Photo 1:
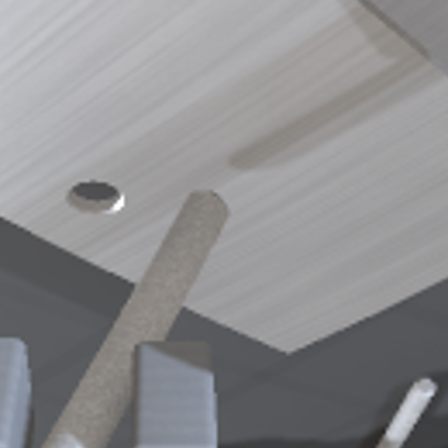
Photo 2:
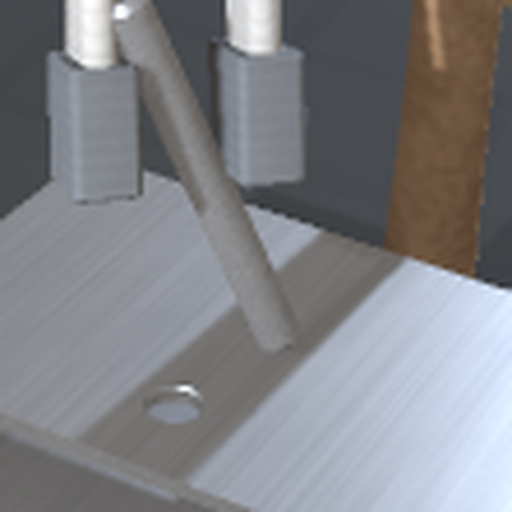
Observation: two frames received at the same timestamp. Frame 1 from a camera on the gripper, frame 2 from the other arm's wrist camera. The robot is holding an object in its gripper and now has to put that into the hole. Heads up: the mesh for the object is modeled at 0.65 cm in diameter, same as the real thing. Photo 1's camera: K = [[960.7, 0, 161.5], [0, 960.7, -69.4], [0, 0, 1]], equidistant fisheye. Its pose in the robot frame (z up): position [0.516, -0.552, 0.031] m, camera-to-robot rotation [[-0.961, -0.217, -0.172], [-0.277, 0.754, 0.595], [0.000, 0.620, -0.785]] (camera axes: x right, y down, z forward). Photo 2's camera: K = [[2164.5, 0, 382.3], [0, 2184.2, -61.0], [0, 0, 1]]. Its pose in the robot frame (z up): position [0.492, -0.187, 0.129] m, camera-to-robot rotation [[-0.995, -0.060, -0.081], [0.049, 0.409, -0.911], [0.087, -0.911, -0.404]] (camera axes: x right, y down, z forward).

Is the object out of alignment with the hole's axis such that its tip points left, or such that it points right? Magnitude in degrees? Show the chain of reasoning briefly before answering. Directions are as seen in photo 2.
Tip at [281, 341]
50 mm back along its center line: [151, 61]
If it were straight, that would be at [307, 25]
The difference has a component of 152.7 px left
At about 7.54 px/mm, that's 152.7 / 7.54 = 20.3 mm
Its back end leans asin(20.3 / 50) = 24° that way, so its tip points right
Answer: Right, 24°
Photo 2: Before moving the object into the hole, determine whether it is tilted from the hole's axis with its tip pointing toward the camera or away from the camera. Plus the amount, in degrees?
Away, 6°
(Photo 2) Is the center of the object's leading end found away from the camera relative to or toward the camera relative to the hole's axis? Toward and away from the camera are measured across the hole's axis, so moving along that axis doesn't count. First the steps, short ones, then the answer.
Photo 2: tip at [281, 341], hole at [174, 404]
Photo 1: tip at [211, 200], hole at [95, 198]
Let g be the gap along the axis, d the offset away from photo 2's camera, and s the offset to the right in photo 2
s ≈ 14.5 mm
In photo 2 it looks 9.4 mm out along the axis: 0.81 g + 0.59 d - 0.02 s = 9.4
In photo 1 it looks -0.5 mm out along the axis: 0.81 g - 0.57 d + 0.13 s = -0.5
Solving: g = 4.4 mm, d = 10.4 mm
Answer: Away
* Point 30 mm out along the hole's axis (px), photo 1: [85, 380]
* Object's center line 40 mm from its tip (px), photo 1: [80, 434]
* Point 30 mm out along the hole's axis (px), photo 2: [185, 217]
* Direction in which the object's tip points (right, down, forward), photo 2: [0.32, 0.82, 0.47]
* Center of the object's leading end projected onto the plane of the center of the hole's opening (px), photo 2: [279, 366]
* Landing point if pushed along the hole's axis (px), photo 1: [210, 176]
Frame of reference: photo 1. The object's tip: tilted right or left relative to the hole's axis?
Right
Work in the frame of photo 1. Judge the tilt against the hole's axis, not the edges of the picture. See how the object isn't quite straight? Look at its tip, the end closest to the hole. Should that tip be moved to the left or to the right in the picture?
Left
